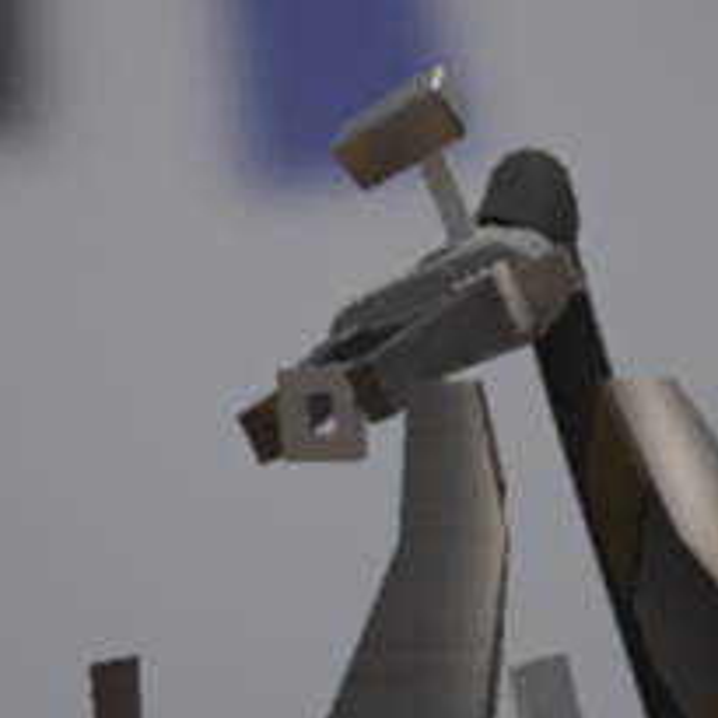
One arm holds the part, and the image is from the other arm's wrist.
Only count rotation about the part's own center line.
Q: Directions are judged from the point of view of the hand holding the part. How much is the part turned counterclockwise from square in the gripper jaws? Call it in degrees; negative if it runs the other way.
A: 15.3
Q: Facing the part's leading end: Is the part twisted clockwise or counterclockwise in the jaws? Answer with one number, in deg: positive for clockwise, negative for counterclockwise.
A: 15.3
